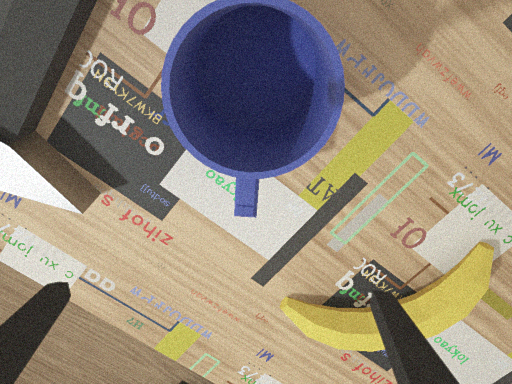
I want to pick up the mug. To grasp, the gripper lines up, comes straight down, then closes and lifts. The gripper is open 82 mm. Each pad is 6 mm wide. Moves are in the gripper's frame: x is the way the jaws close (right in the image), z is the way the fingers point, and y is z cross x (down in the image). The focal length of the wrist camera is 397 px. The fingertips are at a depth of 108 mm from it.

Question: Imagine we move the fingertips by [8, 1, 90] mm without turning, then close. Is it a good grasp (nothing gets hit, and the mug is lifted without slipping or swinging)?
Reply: No.
